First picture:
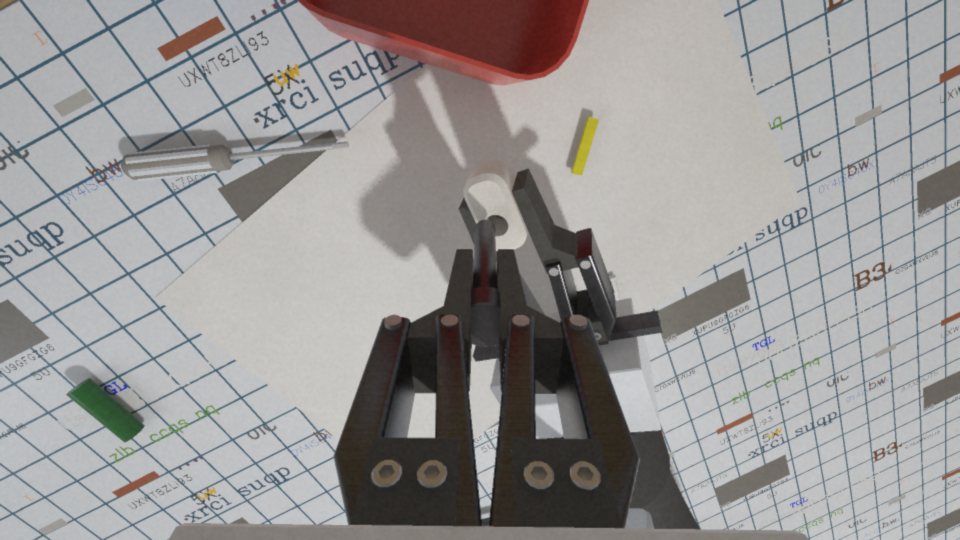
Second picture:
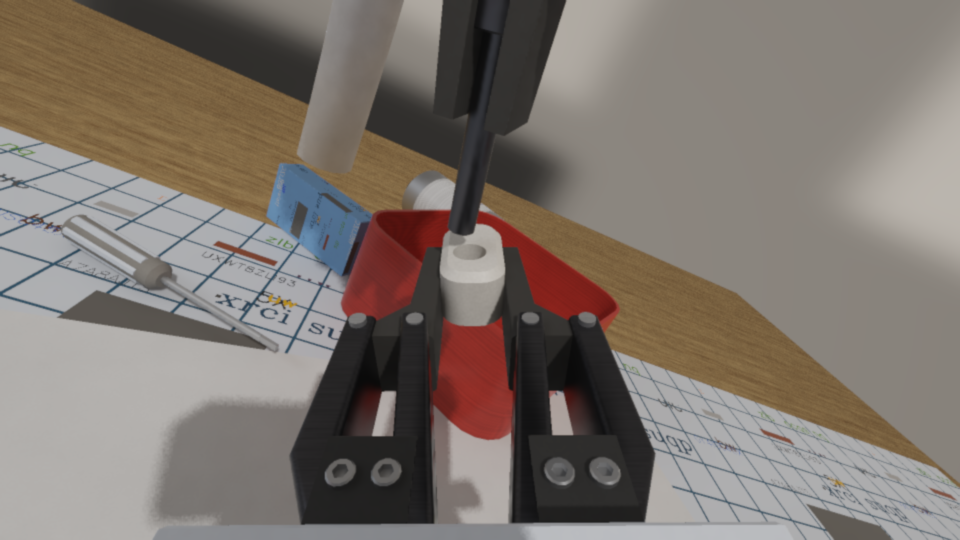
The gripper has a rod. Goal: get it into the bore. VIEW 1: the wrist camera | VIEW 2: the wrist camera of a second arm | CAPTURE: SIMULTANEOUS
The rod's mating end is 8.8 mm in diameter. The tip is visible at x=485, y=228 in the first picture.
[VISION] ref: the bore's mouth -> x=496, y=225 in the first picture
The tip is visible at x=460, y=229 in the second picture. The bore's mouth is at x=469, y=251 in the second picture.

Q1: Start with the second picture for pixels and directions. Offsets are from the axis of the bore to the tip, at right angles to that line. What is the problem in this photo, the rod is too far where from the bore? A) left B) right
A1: A
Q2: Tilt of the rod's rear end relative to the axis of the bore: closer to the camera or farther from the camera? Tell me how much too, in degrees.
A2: Closer, 3 degrees
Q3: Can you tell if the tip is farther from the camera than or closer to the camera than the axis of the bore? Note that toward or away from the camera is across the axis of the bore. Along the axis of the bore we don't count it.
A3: Farther
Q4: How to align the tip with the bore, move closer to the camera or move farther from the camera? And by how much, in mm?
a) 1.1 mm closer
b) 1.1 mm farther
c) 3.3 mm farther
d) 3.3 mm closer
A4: d
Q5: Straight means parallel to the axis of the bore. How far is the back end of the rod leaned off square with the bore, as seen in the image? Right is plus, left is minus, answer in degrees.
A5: 11°
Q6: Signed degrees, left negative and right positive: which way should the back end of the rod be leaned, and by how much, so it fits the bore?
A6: -11°
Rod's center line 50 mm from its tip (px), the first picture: x=485, y=296
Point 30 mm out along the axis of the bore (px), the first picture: x=483, y=262
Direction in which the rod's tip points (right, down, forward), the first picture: [0.02, -0.54, 0.84]
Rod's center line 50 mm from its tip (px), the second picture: x=494, y=61
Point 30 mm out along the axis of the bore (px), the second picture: x=469, y=160
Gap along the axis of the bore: 6.4 mm
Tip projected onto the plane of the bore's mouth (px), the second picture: x=461, y=247
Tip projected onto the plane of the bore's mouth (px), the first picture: x=487, y=221
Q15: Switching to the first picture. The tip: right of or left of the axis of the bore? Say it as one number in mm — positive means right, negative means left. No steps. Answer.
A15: -4.2
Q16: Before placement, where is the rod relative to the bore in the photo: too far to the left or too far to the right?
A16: It's too far to the left.
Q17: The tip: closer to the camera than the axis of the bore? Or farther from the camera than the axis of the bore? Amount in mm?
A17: Closer, 0.6 mm
